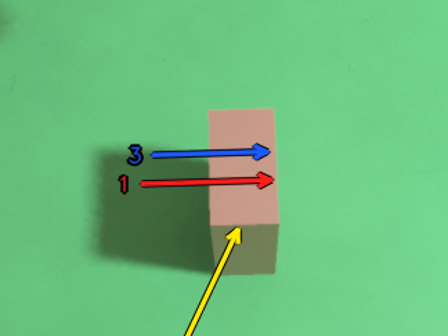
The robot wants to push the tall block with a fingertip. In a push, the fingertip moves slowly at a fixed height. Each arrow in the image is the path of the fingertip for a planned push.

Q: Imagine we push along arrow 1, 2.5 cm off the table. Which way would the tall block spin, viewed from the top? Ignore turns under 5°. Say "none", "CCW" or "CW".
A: CW
